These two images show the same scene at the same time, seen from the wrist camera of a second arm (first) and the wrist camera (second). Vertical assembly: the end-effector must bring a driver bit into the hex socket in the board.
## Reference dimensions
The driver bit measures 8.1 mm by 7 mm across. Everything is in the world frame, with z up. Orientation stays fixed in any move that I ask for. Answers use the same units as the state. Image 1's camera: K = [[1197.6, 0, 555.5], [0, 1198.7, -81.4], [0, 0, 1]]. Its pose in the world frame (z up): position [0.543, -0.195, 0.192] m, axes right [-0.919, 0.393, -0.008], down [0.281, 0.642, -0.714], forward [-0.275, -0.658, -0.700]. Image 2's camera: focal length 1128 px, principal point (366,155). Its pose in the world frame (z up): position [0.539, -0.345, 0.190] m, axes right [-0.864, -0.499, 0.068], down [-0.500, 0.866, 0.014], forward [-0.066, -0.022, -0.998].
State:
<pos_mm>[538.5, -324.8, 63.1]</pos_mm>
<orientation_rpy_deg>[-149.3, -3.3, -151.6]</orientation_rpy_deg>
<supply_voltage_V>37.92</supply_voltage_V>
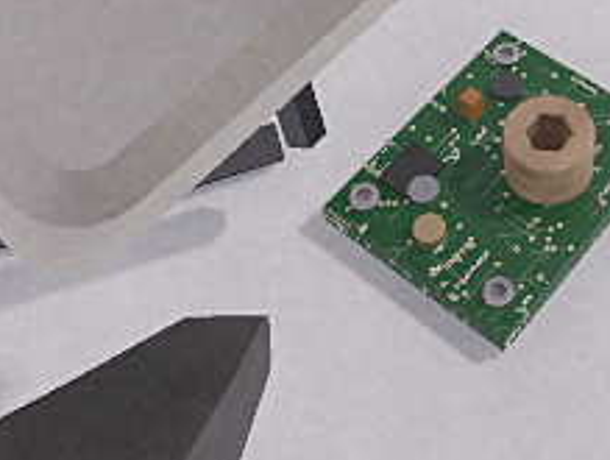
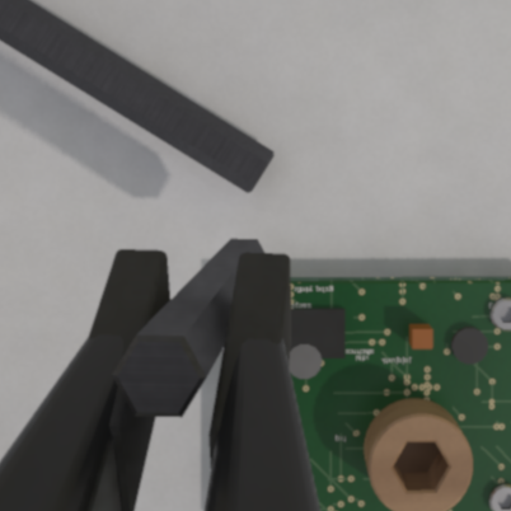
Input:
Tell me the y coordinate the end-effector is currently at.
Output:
-324.8
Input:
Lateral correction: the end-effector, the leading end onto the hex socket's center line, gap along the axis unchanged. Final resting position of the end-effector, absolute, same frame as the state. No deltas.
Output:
[498.6, -310.3, 63.1]
